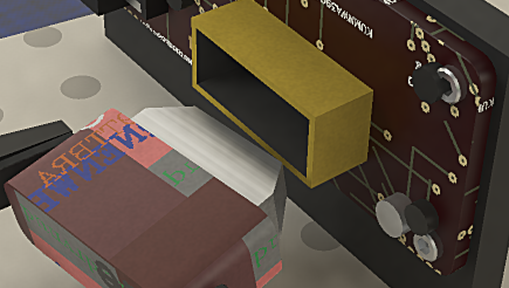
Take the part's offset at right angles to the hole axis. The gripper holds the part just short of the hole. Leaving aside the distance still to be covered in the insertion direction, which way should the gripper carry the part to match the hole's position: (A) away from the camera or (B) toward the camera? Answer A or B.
B
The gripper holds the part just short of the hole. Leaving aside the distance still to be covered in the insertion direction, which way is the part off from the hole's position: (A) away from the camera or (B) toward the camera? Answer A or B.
A
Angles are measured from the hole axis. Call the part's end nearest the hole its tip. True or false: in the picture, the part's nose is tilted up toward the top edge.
True
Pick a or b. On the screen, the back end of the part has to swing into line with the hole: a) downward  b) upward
b
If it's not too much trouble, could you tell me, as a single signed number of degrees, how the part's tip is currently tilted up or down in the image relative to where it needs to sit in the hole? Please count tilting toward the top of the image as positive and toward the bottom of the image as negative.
+13°
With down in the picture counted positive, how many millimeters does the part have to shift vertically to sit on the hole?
-7.1 mm
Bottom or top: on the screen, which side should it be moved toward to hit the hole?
top
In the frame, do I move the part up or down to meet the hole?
up
